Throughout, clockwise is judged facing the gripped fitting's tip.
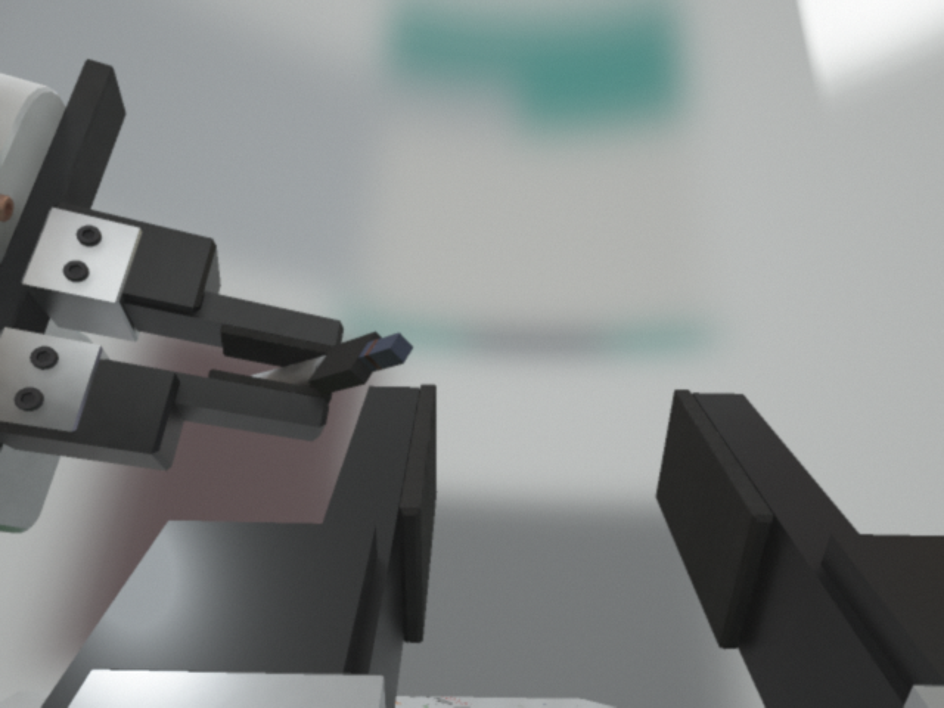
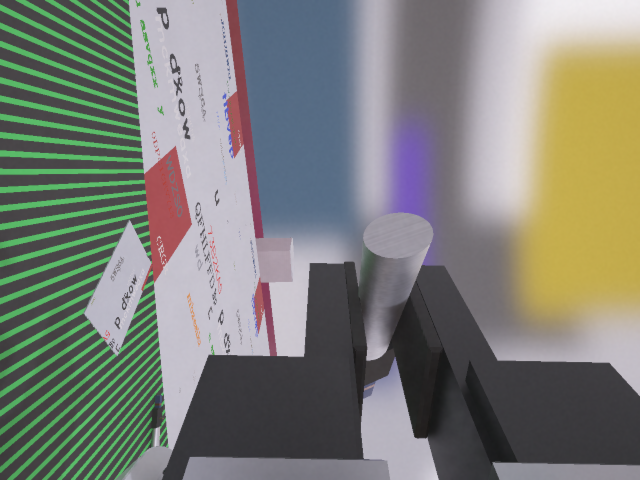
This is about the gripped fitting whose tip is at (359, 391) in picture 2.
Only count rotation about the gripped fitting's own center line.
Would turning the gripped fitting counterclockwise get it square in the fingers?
Yes
